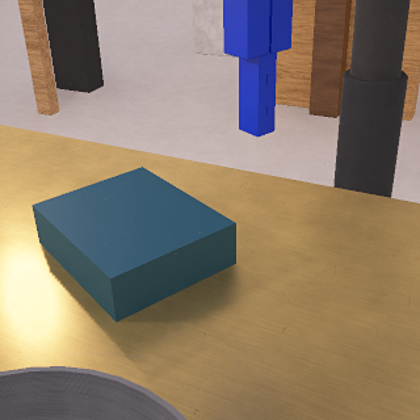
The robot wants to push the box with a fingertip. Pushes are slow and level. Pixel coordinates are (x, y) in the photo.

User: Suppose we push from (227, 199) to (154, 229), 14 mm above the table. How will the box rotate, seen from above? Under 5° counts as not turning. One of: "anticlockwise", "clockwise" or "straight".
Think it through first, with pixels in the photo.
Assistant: In the photo, it goes mostly left.
The center of mass is at (131, 233). Projected to the push's height, it's at (131, 238).
The push's line passes through the center of mass.
Pushing left, through the center of mass, slides it with almost no turn.
Answer: straight
